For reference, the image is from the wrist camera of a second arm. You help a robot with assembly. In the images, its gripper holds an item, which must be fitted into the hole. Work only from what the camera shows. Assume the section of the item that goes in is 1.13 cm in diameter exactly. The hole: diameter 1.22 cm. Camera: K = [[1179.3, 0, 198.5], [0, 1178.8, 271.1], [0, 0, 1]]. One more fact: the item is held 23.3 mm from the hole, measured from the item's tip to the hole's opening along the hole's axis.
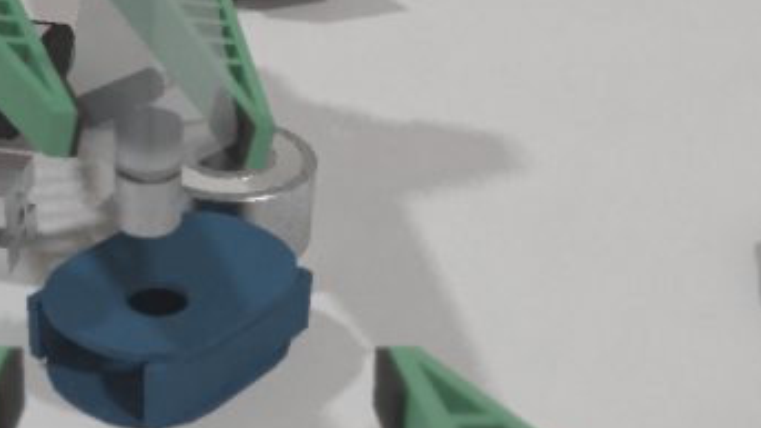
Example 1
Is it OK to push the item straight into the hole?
No. Move the item 1.9 mm right and 11.0 mm farther from the camera. Then slide it straight in.
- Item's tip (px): (147, 221)
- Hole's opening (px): (157, 297)
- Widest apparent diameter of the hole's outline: 64 px
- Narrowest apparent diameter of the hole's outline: 36 px
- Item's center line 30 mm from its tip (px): (148, 56)
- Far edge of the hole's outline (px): (157, 279)
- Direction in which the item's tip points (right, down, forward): [-0.03, 0.84, 0.54]
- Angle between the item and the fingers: 88°
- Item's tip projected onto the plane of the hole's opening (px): (147, 331)
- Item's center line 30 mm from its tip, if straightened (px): (148, 56)
